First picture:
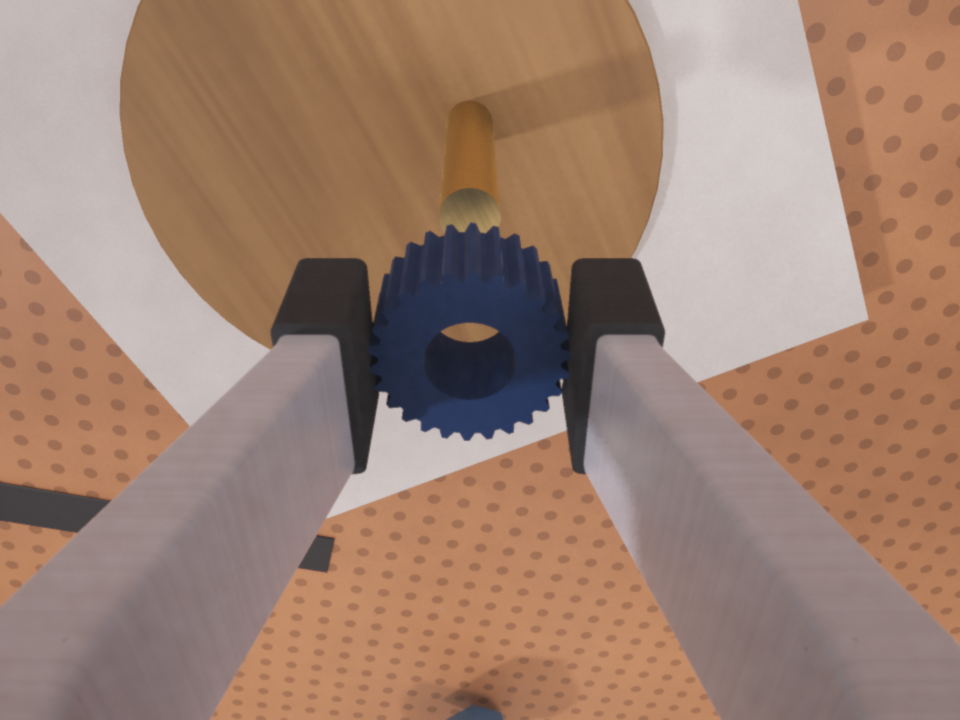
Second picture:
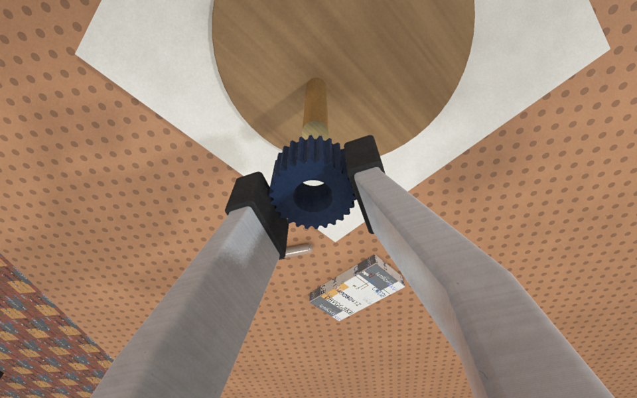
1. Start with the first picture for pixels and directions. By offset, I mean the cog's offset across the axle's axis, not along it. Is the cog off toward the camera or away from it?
away
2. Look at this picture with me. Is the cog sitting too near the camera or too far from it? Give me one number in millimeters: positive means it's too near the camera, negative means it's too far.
-1 mm
